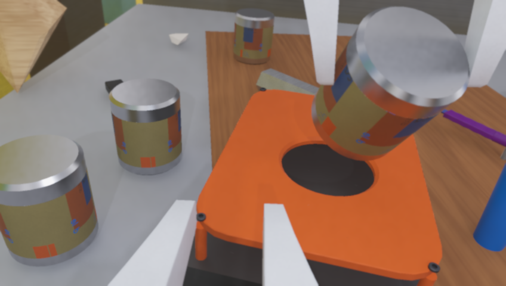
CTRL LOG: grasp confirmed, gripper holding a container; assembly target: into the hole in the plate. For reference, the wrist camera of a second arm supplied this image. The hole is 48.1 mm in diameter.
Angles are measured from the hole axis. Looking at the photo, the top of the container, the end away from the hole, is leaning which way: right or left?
right

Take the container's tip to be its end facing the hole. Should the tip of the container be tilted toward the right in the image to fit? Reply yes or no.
yes

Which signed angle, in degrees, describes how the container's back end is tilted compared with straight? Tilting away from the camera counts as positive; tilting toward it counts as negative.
-28°

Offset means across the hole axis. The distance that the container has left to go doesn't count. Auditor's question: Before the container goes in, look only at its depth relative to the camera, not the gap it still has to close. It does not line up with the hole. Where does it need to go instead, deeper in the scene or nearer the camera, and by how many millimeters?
Deeper in the scene, 2 mm

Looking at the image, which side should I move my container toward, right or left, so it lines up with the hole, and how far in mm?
Left, 7 mm
